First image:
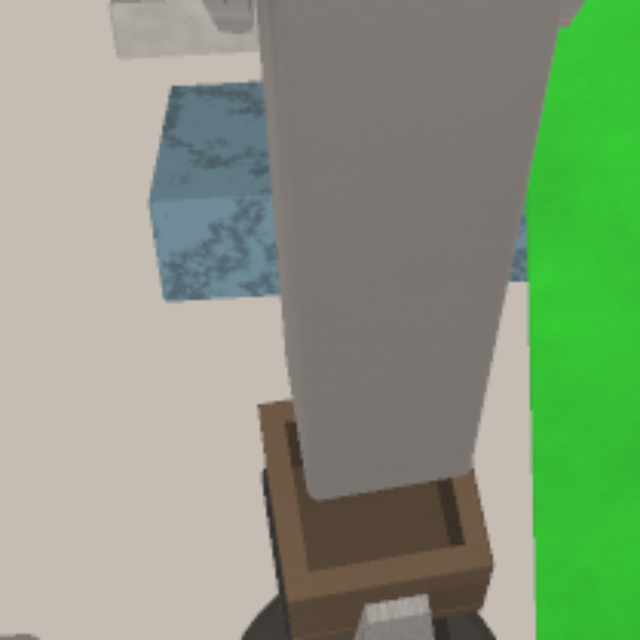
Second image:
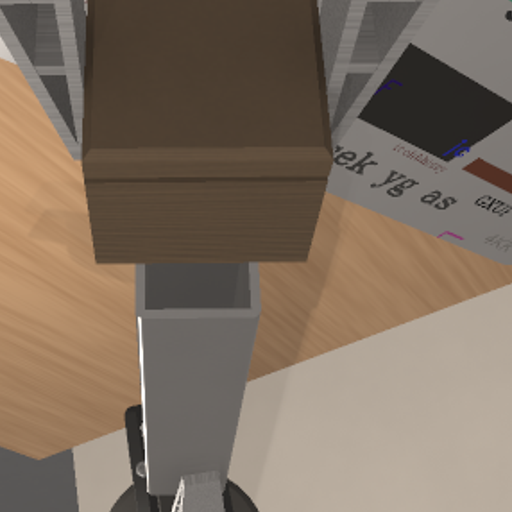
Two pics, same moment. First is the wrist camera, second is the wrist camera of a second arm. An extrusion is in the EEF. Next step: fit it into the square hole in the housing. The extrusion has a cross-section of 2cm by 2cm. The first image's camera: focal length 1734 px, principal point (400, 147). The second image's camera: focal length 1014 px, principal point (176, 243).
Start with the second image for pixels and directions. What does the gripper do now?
It's lined up and straight, so slide it straight in.
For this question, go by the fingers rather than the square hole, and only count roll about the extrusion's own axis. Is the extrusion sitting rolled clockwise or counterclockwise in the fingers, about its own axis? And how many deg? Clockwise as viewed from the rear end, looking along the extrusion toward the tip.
Counterclockwise, 9°
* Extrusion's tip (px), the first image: (377, 409)
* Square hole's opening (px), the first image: (373, 482)
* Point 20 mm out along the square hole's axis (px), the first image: (375, 433)
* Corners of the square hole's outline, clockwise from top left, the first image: (284, 421), (434, 396), (465, 544), (308, 572)
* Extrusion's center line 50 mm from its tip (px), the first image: (385, 232)
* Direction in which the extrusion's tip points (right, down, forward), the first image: [-0.03, 0.48, 0.88]
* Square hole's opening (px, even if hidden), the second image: (198, 174)
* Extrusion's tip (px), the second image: (197, 261)
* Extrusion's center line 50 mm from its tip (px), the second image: (190, 370)
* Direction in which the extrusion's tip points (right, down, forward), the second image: [0.01, -0.46, -0.89]
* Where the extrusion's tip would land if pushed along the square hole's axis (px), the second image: (201, 173)
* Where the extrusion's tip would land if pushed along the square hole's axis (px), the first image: (374, 478)
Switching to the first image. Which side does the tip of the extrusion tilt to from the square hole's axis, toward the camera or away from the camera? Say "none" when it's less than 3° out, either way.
none
